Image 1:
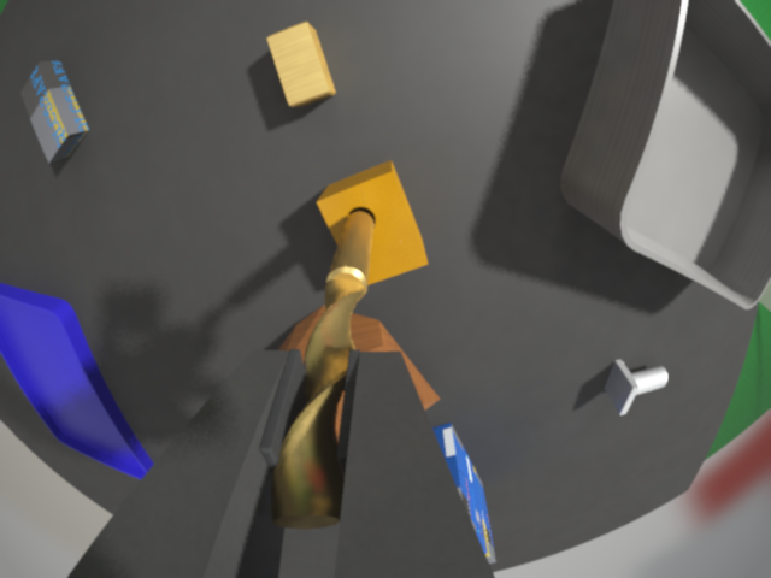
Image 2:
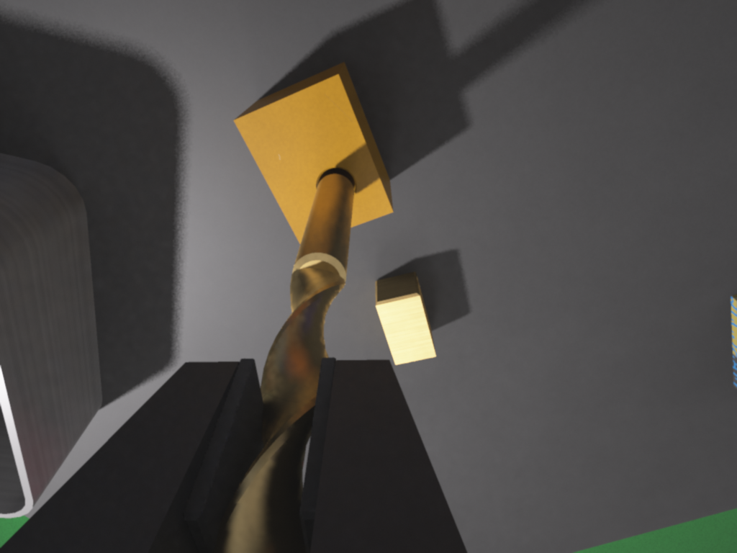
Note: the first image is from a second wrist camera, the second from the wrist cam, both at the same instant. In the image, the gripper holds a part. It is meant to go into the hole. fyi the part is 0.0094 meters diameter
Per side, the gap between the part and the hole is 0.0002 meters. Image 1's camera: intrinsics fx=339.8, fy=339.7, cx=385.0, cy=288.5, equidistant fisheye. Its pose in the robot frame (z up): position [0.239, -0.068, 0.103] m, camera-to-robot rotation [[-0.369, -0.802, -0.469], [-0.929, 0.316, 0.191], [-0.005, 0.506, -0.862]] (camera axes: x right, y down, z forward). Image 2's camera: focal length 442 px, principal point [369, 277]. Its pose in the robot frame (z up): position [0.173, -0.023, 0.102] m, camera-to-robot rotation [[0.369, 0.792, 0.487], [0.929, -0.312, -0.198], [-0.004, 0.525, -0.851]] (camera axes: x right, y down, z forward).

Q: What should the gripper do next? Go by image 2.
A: It's lined up and straight, so slide it straight in.
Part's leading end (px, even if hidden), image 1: [359, 223]
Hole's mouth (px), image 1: [360, 221]
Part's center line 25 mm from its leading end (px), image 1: [353, 254]
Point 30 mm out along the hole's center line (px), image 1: [352, 258]
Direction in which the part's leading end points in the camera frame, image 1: [0.00, -0.51, 0.86]
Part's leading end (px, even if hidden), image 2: [335, 190]
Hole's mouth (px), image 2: [336, 186]
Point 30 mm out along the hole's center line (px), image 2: [326, 238]
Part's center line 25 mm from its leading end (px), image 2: [327, 234]
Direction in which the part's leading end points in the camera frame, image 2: [0.00, -0.53, 0.85]
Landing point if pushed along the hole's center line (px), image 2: [336, 186]
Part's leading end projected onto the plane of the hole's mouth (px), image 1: [360, 220]
